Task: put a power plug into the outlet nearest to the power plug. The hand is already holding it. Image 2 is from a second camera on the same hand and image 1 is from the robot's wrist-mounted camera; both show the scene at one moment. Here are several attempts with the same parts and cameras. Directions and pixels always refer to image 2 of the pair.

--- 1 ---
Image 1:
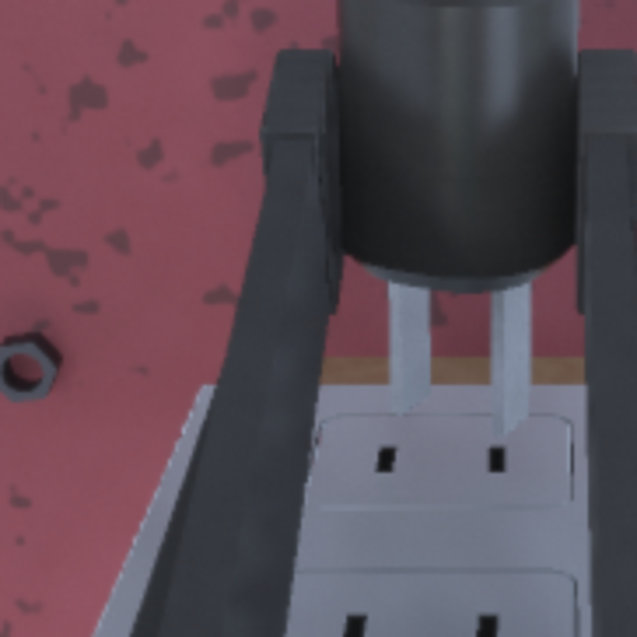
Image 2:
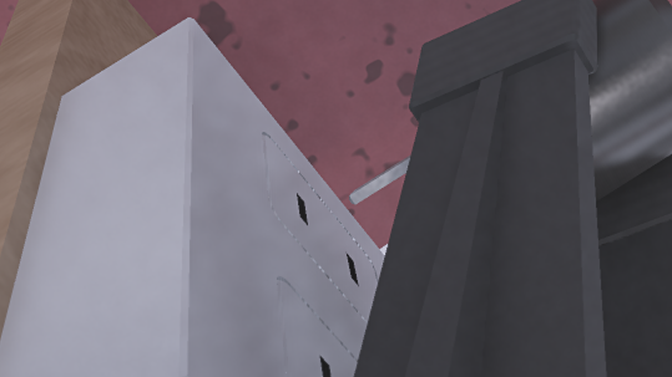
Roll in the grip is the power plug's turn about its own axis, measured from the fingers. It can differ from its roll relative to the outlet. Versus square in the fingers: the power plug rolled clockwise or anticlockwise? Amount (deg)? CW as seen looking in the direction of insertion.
26° clockwise
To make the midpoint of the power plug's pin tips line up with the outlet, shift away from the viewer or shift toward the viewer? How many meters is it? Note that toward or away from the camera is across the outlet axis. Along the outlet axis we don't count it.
0.0011 m away
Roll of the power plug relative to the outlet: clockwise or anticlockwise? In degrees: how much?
26° clockwise
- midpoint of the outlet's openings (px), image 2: (327, 239)
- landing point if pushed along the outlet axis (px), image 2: (338, 260)

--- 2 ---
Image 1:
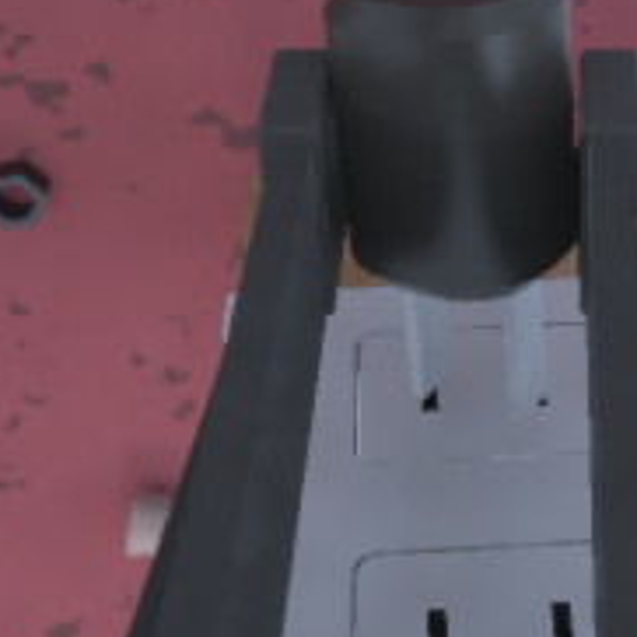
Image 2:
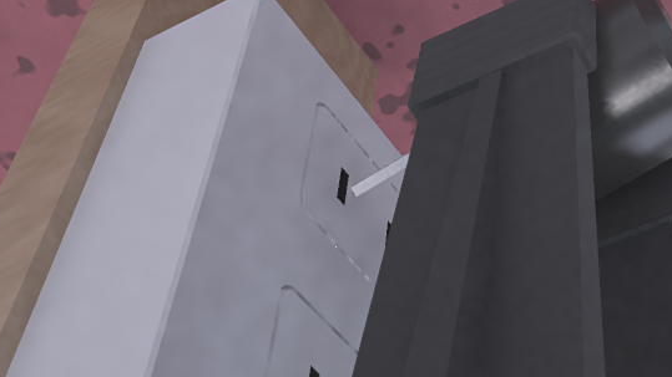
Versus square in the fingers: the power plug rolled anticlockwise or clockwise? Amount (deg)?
27° clockwise
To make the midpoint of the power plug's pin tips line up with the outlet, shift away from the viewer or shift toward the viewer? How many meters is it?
0.0041 m away
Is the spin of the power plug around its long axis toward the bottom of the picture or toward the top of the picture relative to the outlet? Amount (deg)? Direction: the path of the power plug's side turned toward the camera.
31° up
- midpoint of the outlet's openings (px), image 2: (366, 213)
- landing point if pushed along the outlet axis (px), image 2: (362, 233)

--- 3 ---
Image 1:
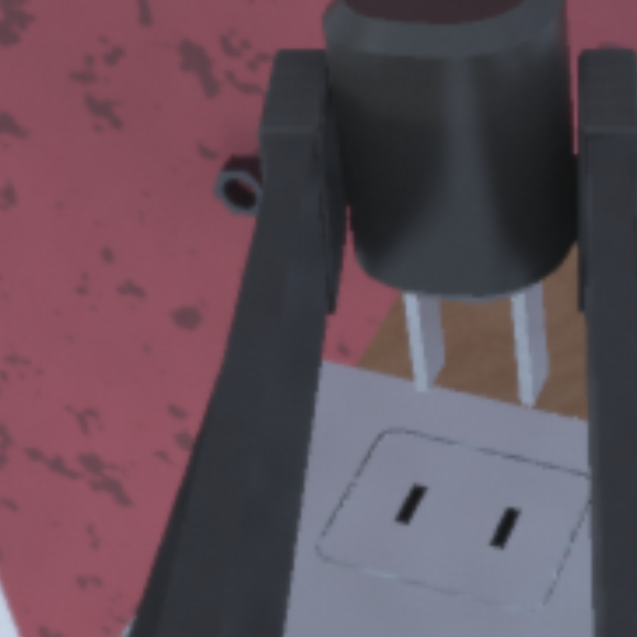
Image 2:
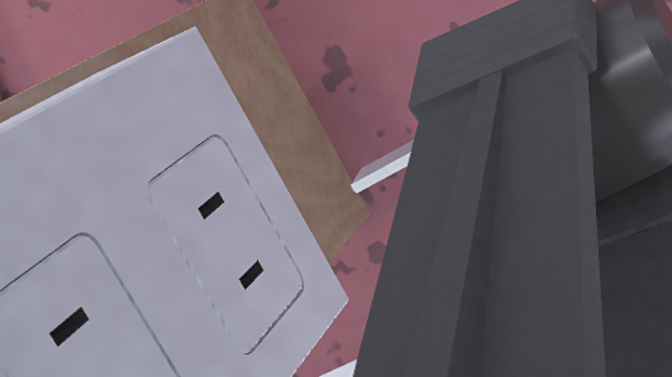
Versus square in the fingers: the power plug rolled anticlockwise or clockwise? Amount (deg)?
16° clockwise
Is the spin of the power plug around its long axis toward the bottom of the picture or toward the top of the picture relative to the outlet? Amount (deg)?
3° down
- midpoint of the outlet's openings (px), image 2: (231, 240)
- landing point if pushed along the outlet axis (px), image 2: (241, 270)

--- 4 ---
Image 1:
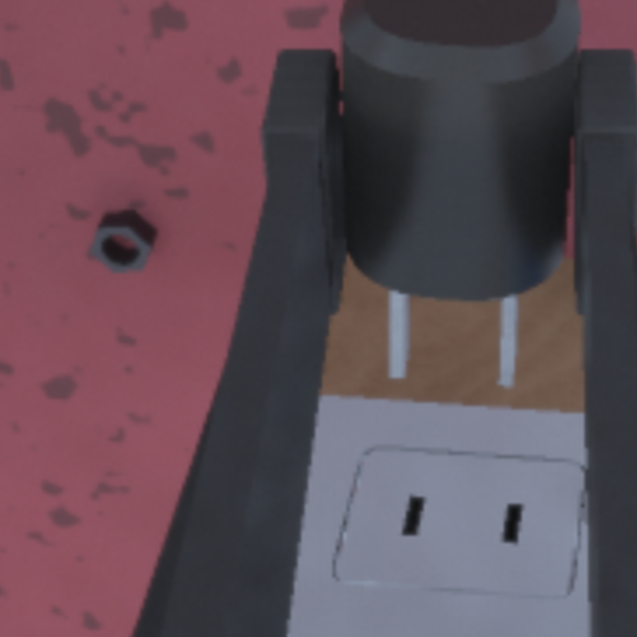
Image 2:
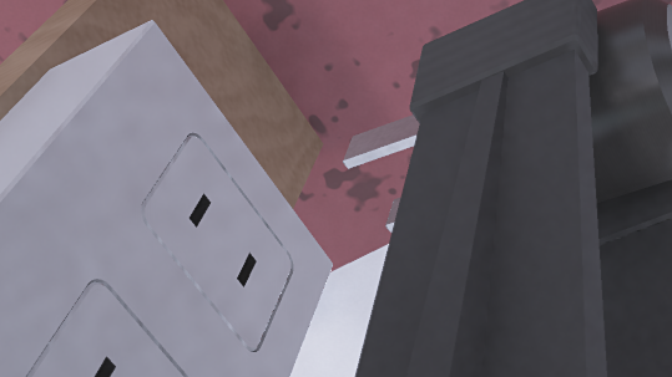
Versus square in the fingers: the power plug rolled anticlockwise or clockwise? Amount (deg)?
3° clockwise
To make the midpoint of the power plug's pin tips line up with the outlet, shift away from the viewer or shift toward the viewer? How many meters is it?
0.0016 m away
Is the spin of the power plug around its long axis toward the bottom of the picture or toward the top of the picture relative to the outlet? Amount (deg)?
3° down
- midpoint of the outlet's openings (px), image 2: (223, 240)
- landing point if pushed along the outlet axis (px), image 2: (219, 246)
